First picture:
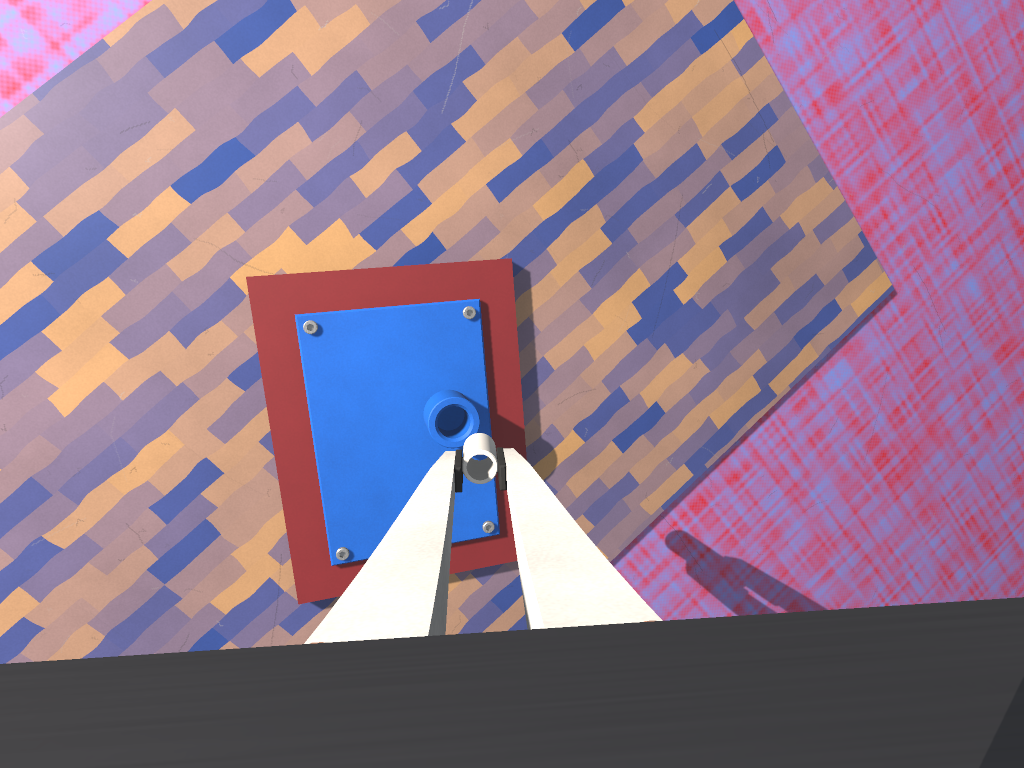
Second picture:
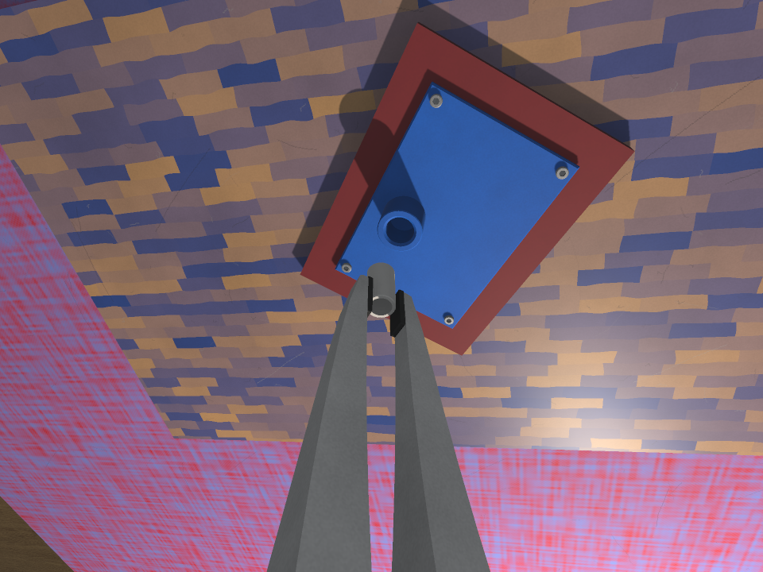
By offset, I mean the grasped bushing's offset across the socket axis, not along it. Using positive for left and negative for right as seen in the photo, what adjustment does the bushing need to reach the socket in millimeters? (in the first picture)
+2.3 mm
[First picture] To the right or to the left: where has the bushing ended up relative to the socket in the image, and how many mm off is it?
To the right, 2.3 mm
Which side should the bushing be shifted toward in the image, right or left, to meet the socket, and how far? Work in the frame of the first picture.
Left, 2.3 mm
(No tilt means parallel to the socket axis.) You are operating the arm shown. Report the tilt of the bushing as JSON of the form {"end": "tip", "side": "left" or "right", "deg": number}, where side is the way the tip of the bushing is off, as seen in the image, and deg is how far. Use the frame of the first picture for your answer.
{"end": "tip", "side": "right", "deg": 10.8}
